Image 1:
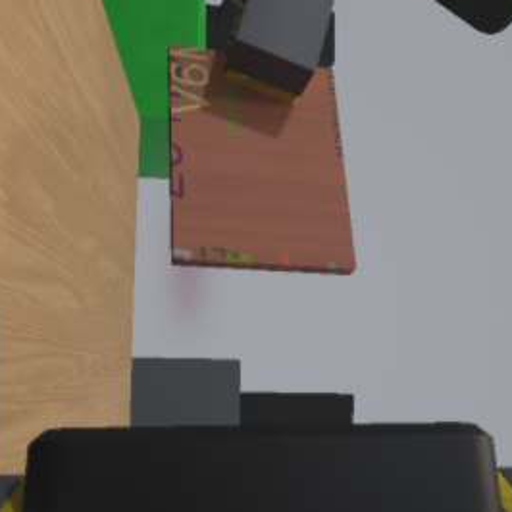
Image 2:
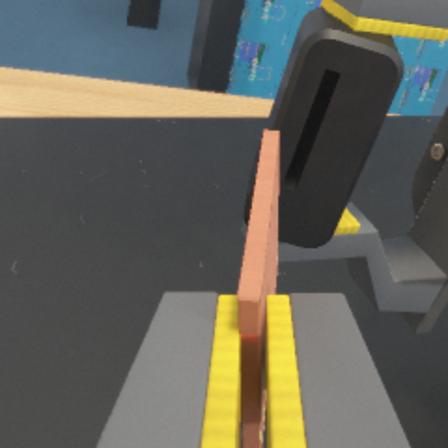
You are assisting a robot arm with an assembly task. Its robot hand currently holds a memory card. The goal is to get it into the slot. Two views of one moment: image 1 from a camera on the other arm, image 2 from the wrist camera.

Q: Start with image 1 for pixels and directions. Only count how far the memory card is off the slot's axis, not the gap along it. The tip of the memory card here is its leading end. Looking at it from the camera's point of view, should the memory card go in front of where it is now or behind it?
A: front

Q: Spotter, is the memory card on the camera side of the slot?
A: No

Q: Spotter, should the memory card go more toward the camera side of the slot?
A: Yes

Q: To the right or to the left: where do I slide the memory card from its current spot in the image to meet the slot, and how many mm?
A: To the right, 2 mm

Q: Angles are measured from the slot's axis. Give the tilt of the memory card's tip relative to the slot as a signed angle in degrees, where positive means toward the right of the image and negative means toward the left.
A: +3°

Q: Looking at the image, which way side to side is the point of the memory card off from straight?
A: Right

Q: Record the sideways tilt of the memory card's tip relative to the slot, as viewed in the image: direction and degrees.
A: Right, 3°
